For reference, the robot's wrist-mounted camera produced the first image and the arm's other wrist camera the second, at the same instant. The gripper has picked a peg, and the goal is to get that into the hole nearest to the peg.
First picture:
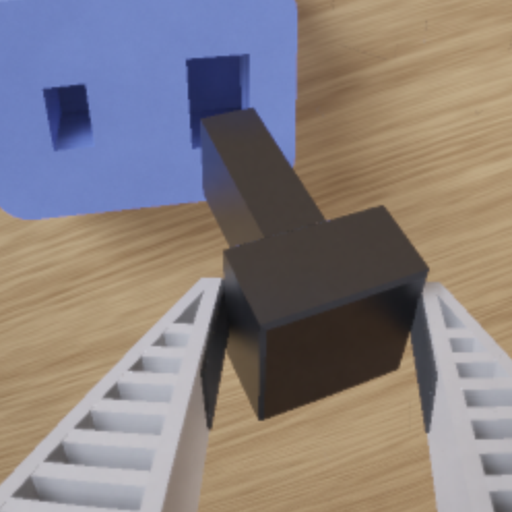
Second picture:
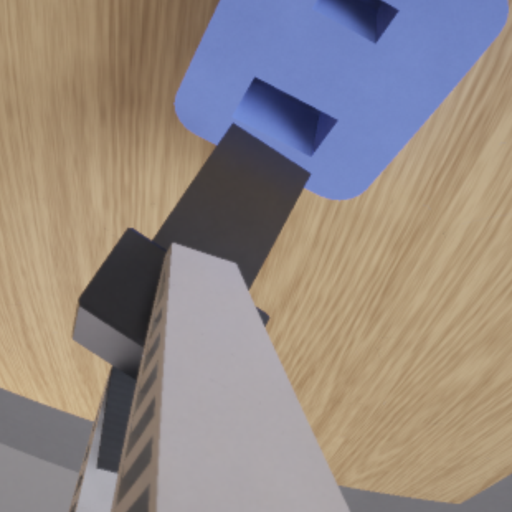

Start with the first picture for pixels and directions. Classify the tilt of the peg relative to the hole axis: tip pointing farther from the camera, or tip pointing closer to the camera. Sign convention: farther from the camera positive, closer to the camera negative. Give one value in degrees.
-11

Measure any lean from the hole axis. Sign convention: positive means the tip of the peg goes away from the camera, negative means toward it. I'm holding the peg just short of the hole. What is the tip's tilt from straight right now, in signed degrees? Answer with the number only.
-11

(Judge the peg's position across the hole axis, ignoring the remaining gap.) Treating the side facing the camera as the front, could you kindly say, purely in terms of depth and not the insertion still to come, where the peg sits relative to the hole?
Behind it

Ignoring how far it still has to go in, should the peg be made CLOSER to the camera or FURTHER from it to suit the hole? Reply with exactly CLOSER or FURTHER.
CLOSER

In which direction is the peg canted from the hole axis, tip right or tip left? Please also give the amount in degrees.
left, 12 degrees

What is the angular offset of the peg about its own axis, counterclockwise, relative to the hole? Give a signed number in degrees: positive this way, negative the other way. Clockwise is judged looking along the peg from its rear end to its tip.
0

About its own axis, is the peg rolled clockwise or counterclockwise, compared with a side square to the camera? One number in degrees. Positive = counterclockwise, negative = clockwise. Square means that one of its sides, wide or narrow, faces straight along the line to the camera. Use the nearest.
-22

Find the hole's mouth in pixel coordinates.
[219, 102]

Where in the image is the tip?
[227, 151]

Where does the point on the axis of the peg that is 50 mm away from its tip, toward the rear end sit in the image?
[301, 283]

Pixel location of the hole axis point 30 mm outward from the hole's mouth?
[230, 153]

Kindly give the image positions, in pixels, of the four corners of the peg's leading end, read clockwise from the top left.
[200, 118], [253, 107], [251, 181], [203, 194]

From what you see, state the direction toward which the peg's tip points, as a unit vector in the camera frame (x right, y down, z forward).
[-0.46, -0.68, 0.58]

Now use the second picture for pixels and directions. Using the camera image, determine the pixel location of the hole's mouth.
[284, 118]

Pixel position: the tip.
[263, 160]

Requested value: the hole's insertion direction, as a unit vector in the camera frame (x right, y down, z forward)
[0.21, -0.68, 0.70]

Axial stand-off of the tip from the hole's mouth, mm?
24.4 mm

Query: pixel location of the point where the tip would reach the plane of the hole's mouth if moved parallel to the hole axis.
[277, 114]

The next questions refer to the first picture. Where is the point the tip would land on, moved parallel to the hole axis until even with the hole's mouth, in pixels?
[219, 110]

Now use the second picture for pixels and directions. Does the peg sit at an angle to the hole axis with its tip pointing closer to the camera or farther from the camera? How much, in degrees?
closer, 11 degrees

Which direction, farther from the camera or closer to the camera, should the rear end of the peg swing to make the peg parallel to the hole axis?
closer

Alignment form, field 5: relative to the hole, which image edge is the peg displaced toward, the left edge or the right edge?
Left edge

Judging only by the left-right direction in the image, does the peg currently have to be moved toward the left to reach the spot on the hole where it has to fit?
No
